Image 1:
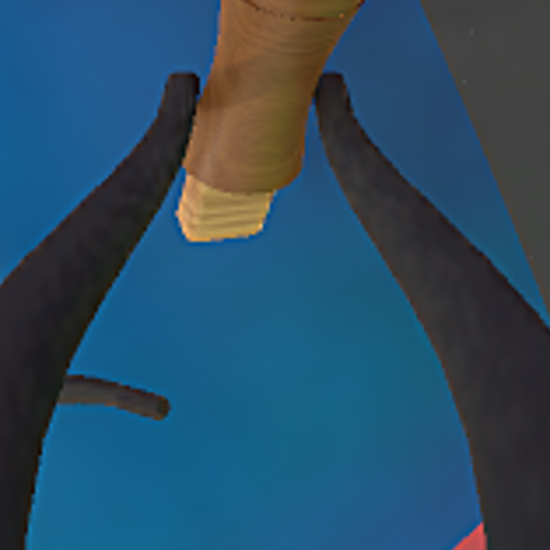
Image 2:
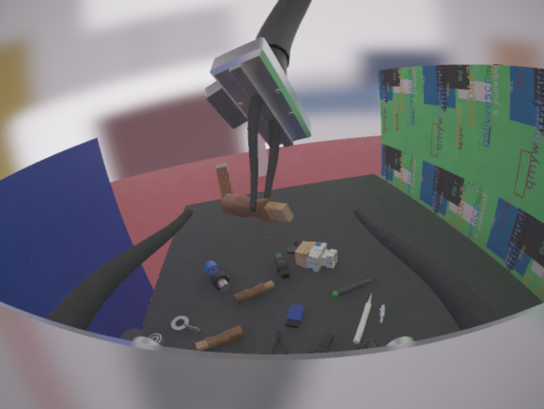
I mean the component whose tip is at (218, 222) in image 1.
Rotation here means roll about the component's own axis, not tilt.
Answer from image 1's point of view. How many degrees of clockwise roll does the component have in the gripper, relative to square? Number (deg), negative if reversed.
-20
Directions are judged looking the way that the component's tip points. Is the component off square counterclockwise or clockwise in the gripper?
counterclockwise
